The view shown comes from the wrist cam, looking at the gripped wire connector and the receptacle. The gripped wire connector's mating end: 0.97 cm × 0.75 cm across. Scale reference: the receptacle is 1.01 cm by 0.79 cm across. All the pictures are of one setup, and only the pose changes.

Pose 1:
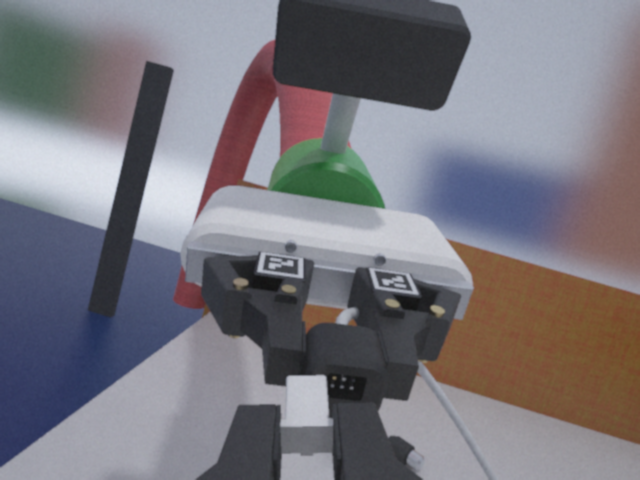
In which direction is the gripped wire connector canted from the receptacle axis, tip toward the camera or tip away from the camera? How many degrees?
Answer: 0°
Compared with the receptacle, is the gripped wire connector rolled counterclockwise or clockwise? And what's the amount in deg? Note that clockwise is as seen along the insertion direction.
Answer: counterclockwise, 10°
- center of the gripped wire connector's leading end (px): (306, 386)

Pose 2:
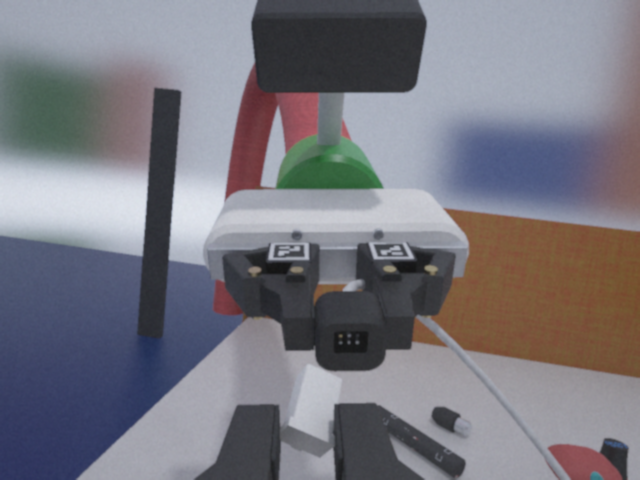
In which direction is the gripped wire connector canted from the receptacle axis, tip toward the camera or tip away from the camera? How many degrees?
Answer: toward, 14°
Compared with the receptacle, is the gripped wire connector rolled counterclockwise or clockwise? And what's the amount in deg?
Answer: clockwise, 26°
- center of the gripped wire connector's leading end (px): (319, 377)

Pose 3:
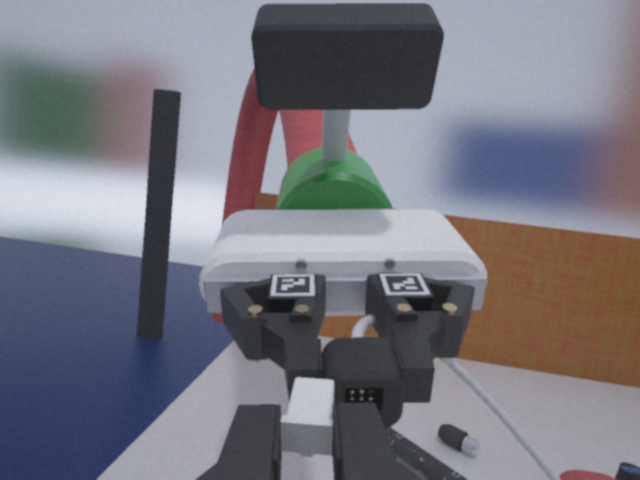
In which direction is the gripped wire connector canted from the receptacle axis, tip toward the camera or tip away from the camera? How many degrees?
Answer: away, 6°
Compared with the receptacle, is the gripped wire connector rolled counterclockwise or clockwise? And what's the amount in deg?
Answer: 0°
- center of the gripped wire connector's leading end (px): (314, 390)
